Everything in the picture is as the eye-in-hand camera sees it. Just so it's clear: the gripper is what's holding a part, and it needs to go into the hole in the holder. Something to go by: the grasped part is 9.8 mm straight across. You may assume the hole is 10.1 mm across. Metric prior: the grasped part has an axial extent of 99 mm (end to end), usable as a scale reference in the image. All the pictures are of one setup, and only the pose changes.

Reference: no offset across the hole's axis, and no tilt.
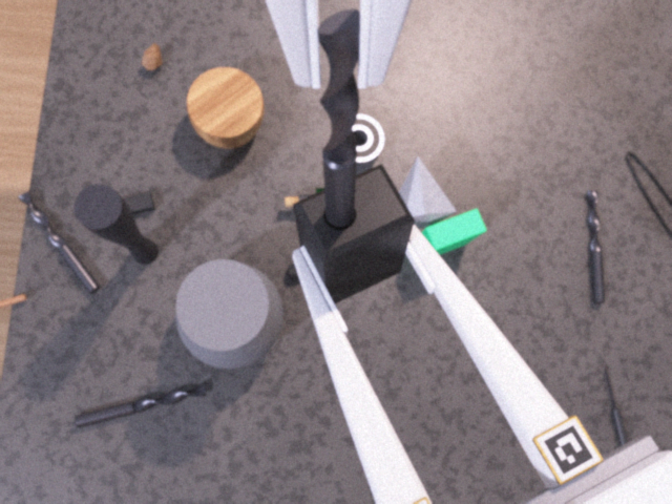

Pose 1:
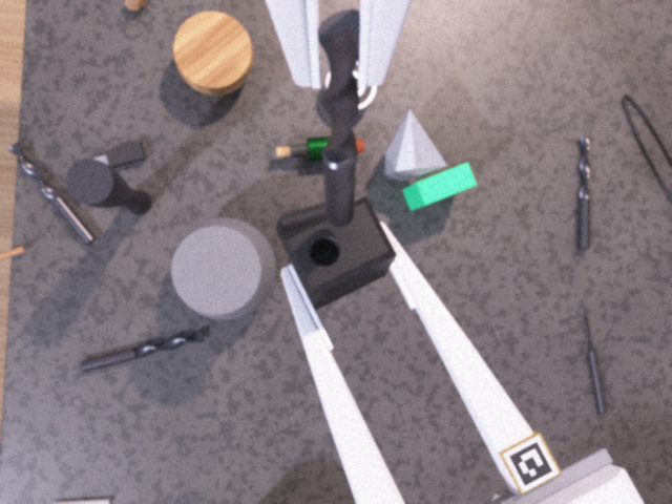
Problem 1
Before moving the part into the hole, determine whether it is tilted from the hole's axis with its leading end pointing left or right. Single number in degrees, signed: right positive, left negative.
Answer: 0
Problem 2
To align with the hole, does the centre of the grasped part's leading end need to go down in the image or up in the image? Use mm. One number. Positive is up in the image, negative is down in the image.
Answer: -11
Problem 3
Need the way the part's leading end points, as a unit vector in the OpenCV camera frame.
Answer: [0.01, 0.34, 0.94]

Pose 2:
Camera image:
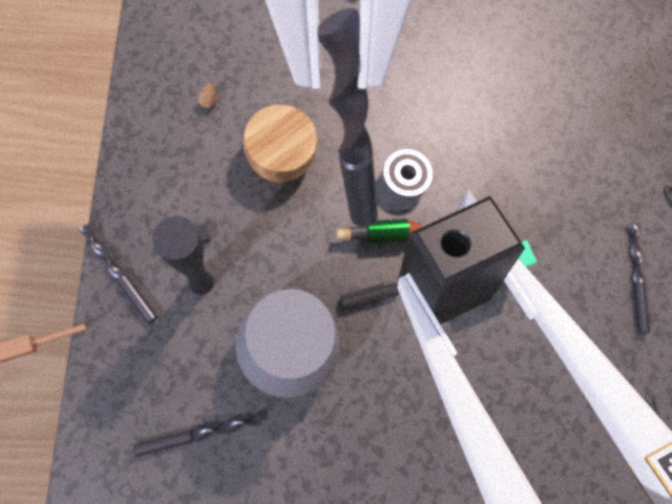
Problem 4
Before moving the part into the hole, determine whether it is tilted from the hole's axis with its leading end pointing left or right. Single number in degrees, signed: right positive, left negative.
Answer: +4
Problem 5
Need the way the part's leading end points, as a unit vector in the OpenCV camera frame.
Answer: [0.10, 0.34, 0.93]

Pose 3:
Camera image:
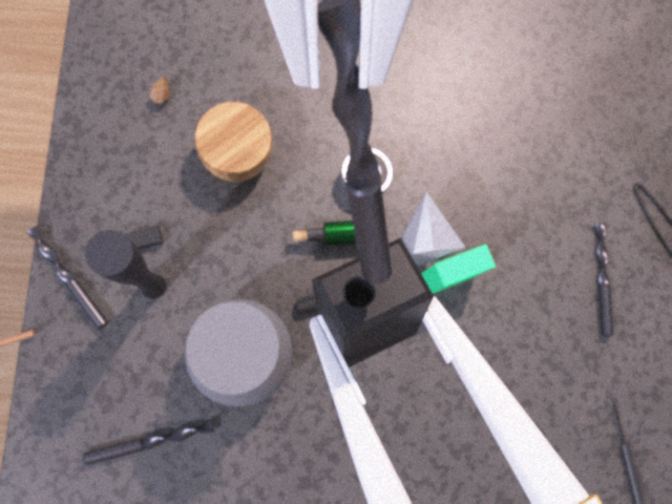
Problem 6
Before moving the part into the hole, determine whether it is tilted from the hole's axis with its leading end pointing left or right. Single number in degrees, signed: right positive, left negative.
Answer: +10
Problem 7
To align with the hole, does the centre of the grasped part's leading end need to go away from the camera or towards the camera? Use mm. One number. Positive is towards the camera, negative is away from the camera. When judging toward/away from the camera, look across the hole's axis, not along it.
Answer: +3
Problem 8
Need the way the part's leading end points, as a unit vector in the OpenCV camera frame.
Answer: [0.14, 0.60, 0.79]

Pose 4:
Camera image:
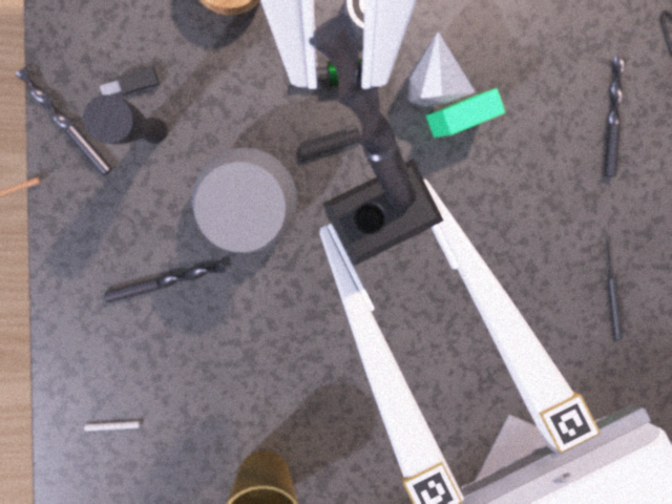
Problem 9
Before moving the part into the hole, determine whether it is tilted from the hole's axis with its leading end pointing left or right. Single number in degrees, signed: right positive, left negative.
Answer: +14
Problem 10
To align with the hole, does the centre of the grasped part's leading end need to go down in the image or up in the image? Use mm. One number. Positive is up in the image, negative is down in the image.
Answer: -7
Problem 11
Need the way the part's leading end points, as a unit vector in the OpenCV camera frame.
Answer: [0.25, 0.26, 0.93]

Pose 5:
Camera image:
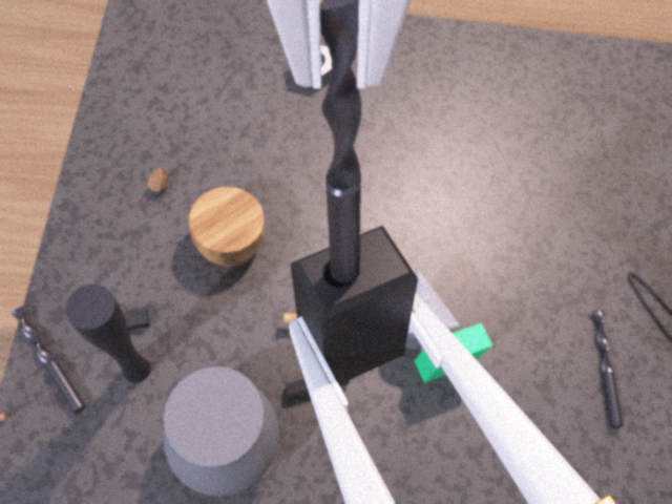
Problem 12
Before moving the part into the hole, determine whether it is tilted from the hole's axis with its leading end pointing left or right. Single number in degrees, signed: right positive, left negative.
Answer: +1
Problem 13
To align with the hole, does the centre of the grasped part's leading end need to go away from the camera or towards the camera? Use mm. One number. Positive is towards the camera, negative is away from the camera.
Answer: 0
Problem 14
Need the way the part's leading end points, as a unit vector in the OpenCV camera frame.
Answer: [0.03, 0.59, 0.81]

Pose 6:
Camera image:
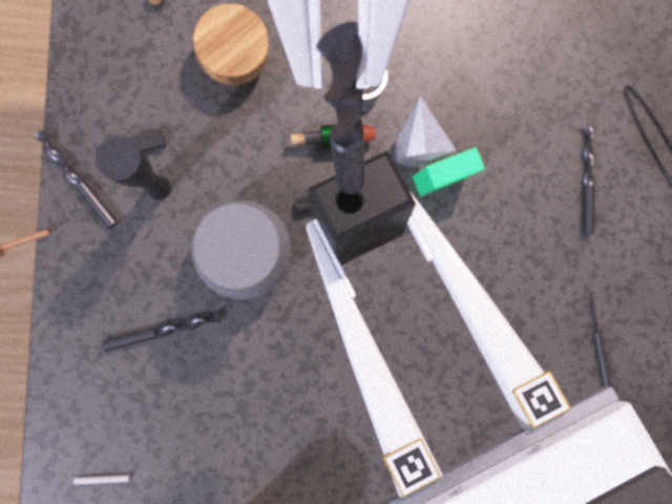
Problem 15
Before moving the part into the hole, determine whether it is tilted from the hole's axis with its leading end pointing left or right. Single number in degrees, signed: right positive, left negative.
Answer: +2
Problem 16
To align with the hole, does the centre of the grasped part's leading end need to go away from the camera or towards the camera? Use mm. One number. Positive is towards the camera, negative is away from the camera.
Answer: 0
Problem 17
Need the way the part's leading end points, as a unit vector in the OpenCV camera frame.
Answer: [0.05, 0.19, 0.98]

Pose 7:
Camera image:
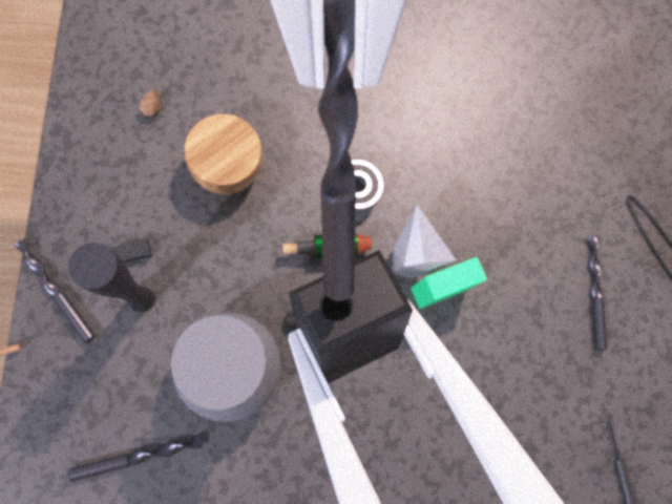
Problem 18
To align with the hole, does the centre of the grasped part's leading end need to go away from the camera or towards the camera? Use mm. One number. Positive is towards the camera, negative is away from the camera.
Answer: +1
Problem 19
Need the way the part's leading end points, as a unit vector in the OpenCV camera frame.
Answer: [0.01, 0.67, 0.75]
